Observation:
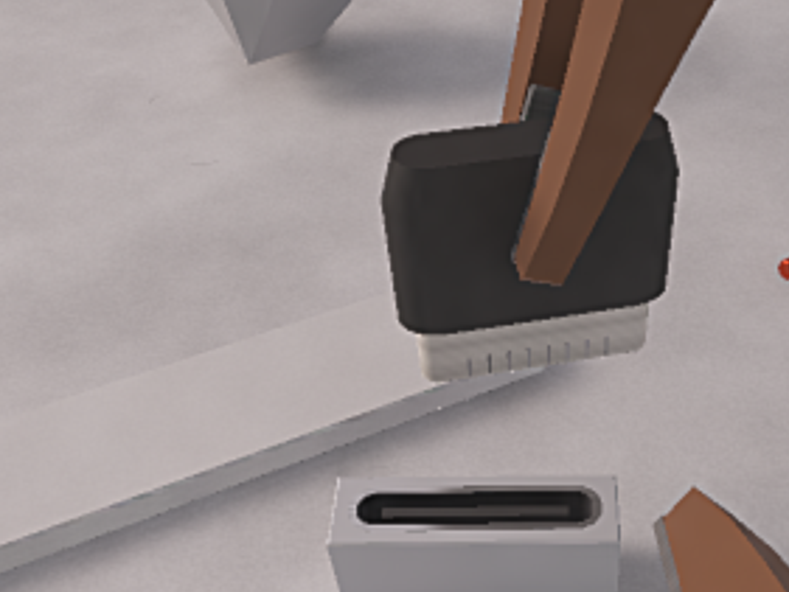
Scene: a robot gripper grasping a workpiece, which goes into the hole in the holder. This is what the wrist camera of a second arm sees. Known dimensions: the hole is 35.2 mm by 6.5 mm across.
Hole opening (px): (475, 507)
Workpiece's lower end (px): (534, 355)
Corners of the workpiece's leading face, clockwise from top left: (419, 360), (637, 326), (648, 350), (425, 385)
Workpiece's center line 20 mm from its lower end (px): (532, 237)
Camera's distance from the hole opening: 14.6 cm
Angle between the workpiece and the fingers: 18.1°
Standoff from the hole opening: 10.8 mm
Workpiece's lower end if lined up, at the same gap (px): (470, 455)
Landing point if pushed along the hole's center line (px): (535, 409)
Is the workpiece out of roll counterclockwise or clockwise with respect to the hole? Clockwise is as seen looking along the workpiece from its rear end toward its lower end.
Counterclockwise
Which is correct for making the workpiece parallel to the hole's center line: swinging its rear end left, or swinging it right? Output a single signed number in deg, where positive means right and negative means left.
-0.3
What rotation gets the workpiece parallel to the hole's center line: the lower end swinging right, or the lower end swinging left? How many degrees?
0.3° right
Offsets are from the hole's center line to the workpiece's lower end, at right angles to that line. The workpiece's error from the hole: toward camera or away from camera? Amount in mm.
Away from camera, 20.7 mm.
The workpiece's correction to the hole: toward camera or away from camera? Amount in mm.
Toward camera, 20.7 mm.
